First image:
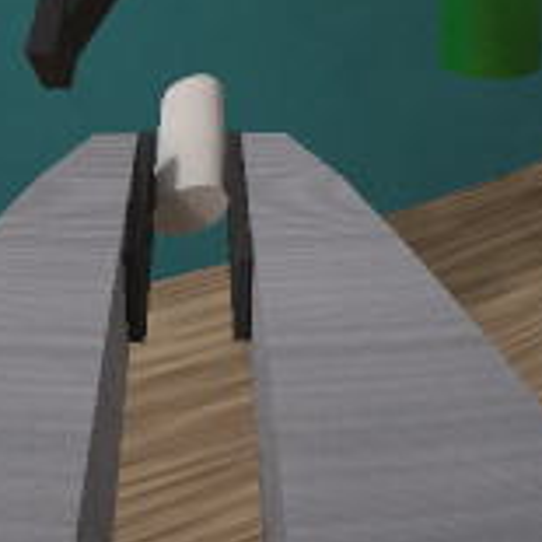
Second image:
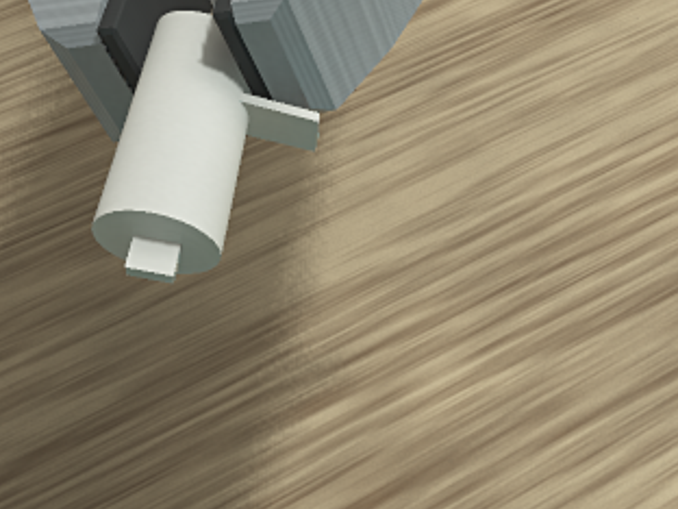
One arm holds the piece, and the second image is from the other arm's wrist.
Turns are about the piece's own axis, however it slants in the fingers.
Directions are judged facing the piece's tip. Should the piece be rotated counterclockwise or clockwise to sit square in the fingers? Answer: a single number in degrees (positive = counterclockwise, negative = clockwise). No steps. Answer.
+27

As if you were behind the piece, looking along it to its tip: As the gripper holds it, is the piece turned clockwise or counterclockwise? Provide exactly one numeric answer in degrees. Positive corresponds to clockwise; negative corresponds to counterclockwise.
-27

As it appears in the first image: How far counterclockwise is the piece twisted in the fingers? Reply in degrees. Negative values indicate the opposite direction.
+27
